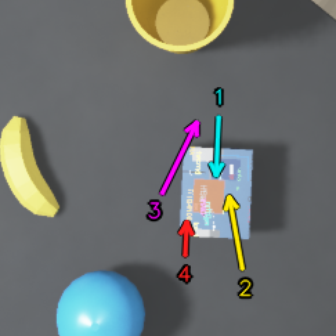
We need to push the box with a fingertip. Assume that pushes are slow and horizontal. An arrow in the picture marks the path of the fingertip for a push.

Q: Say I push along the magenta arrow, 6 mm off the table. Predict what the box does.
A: It slides, and turns clockwise by about 10° (seen from above).

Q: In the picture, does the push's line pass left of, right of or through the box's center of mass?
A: Left of it

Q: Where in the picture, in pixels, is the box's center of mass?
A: (215, 191)

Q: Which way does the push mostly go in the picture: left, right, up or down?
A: up

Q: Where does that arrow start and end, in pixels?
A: From (162, 193) to (196, 122)
